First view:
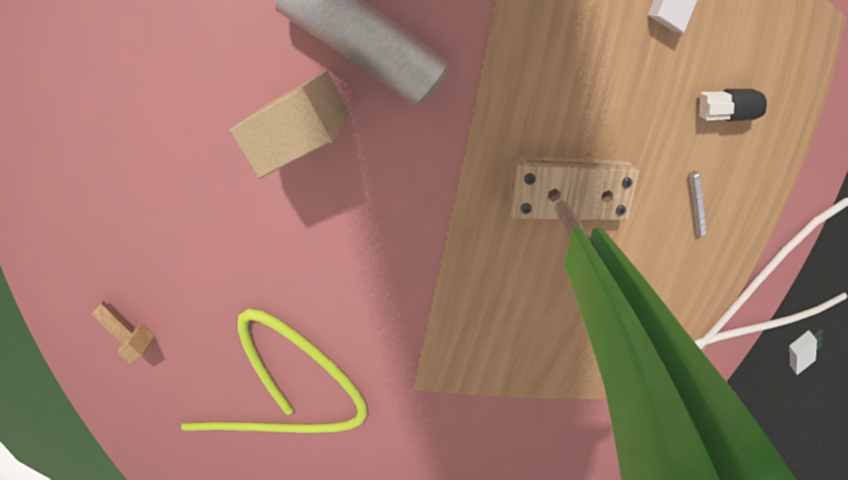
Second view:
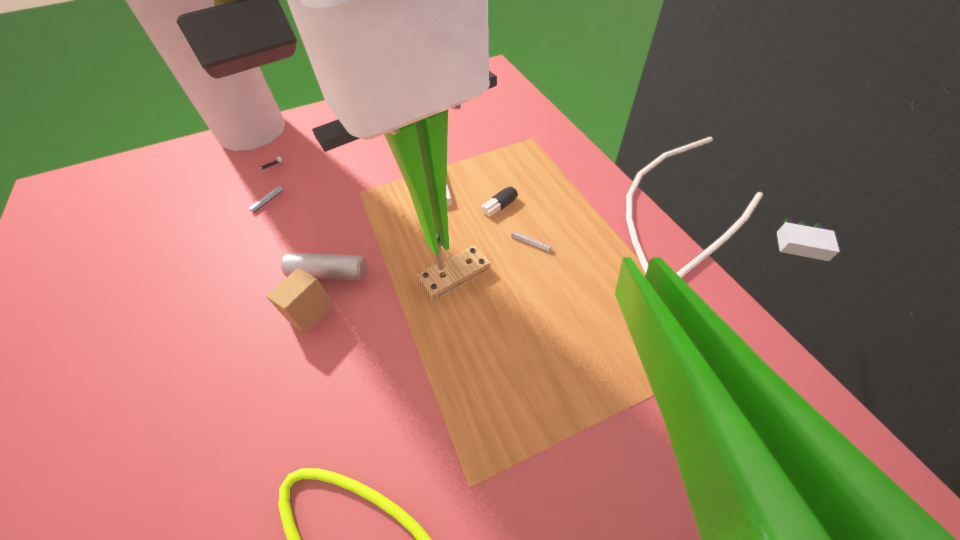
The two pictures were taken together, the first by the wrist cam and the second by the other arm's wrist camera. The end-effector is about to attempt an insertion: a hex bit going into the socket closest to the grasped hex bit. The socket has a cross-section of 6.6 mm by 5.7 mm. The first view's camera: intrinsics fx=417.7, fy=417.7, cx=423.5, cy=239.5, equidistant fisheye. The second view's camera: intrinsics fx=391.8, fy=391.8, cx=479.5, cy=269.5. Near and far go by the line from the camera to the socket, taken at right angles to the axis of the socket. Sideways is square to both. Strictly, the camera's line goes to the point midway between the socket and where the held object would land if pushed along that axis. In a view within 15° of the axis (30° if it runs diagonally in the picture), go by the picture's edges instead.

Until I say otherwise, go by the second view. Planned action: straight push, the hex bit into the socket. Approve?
Yes. It's lined up and straight, so slide it straight in.
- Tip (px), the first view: (561, 206)
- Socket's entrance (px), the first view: (554, 195)
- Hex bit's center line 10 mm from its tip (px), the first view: (568, 217)
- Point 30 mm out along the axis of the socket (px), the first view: (576, 229)
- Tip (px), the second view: (441, 267)
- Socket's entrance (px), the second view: (442, 274)
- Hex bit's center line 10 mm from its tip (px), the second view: (439, 259)
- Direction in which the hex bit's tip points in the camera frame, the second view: [0.04, 0.59, 0.81]
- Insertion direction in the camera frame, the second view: [0.04, 0.59, 0.81]
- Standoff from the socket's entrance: 10.4 mm
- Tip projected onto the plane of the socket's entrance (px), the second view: (442, 274)
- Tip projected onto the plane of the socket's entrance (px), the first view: (554, 195)

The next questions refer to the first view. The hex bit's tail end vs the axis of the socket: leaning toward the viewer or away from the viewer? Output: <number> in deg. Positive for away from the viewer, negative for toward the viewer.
0
